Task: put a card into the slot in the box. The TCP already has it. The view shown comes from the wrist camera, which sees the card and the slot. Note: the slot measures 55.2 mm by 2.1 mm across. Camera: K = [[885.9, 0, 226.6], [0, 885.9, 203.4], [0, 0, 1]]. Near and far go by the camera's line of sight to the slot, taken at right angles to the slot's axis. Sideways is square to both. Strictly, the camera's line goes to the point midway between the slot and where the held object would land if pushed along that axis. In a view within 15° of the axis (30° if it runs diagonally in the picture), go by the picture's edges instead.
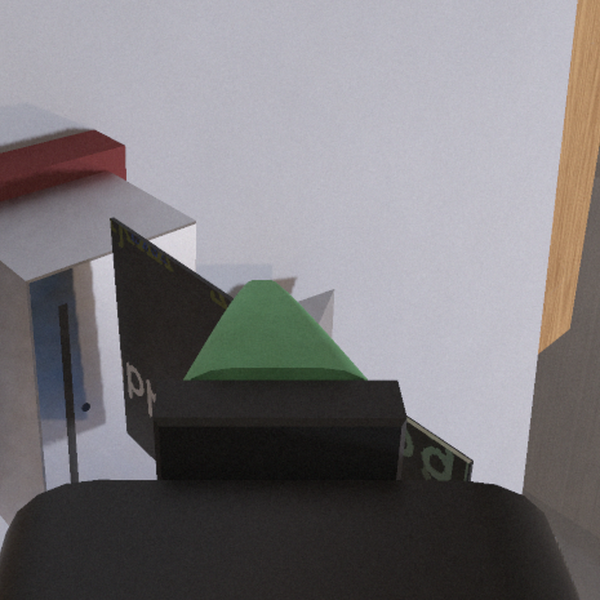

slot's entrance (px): (70, 414)
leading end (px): (120, 331)
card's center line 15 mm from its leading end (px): (161, 366)
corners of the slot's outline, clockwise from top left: (58, 307), (67, 304), (80, 507), (72, 511)
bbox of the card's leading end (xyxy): [109, 222, 129, 427]
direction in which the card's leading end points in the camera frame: [-0.62, -0.35, 0.70]
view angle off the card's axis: 45°
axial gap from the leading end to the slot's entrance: 5 mm
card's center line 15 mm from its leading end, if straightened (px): (163, 365)
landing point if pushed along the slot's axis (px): (106, 321)
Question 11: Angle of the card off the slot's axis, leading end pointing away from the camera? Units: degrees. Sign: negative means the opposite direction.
+1
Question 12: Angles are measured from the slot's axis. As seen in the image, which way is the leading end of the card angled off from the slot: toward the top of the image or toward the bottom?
top
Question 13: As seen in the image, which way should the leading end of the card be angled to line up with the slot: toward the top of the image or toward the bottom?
bottom
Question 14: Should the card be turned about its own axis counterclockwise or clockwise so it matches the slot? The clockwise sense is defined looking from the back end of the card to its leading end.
clockwise
